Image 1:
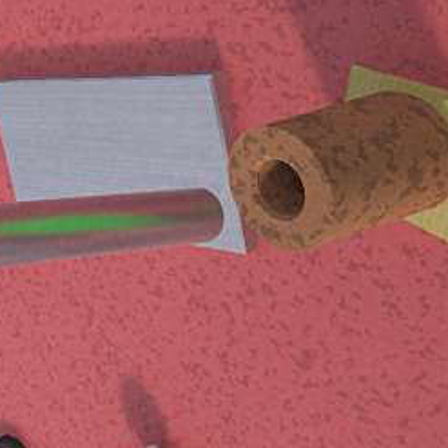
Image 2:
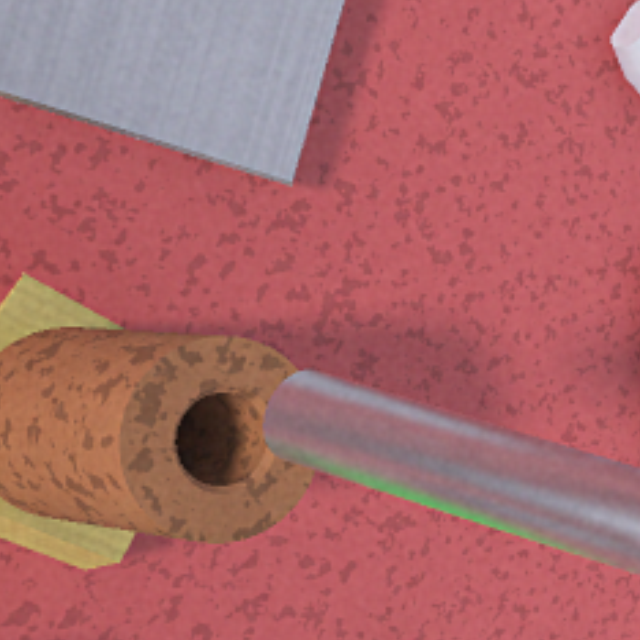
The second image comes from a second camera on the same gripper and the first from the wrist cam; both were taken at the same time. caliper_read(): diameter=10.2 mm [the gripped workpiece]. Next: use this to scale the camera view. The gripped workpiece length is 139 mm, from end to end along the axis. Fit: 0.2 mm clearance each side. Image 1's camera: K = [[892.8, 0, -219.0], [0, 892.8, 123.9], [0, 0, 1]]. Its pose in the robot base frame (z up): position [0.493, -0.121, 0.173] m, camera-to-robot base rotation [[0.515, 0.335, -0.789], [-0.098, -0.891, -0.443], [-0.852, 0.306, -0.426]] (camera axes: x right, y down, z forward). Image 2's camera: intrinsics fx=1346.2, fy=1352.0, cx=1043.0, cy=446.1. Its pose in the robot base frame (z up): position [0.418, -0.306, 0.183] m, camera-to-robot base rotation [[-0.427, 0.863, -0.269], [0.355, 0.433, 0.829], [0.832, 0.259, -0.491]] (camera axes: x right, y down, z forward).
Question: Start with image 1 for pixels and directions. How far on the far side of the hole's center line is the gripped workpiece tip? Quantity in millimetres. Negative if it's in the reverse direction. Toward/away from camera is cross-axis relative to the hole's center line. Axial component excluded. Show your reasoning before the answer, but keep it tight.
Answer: Image 1: tip at [199, 215], hole at [277, 188]
Image 2: tip at [302, 415], hole at [227, 440]
Let g be the gap along the axis, d the offset away from image 1's camera, and s the offset downward in image 1
s ≈ 0.4 mm
In image 1 it looks 13.4 mm out along the axis: 0.75 g + 0.66 d = 13.4
In image 2 it looks -3.5 mm across the axis (down is positive): -0.93 d + 0.36 s = -3.5
Solving: g = 14.4 mm, d = 3.9 mm
So: 3.9

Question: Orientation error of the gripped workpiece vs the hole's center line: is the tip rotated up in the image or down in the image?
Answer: Down

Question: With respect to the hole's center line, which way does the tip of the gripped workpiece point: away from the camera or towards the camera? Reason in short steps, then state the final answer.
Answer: If it were straight, the gripped workpiece would be seen about 53° from end-on
It's seen about 40° from end-on
Its tail end leans 53 - 40 = 13° towards the camera, so its tip points away from the camera
So: Away
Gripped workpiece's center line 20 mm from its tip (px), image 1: [118, 223]
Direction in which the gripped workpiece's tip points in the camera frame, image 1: [0.90, -0.03, 0.43]
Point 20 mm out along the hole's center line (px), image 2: [348, 453]
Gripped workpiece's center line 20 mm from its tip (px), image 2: [457, 464]
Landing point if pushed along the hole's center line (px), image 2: [216, 407]
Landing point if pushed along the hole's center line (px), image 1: [263, 195]
